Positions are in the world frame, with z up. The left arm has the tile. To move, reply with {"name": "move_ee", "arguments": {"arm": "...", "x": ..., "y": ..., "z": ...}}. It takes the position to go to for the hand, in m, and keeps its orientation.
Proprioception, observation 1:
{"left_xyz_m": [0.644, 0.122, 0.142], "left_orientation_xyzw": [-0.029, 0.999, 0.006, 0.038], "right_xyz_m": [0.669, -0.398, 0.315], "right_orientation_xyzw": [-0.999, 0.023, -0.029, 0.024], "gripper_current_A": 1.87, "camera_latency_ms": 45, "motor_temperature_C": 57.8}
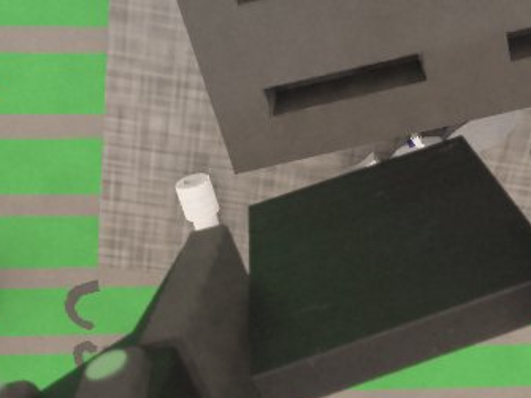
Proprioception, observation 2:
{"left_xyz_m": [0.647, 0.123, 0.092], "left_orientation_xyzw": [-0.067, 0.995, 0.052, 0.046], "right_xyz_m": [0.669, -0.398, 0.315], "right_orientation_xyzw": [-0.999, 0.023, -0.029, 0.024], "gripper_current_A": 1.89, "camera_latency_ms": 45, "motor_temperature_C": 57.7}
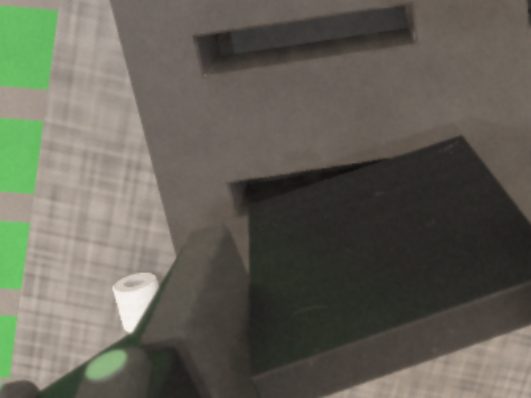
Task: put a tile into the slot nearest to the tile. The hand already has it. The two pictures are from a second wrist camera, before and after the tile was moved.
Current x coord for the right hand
0.669
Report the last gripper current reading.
1.89 A
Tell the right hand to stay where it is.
{"name": "move_ee", "arguments": {"arm": "right", "x": 0.669, "y": -0.398, "z": 0.315}}
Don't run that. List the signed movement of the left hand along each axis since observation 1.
[0.003, 0.001, -0.050]
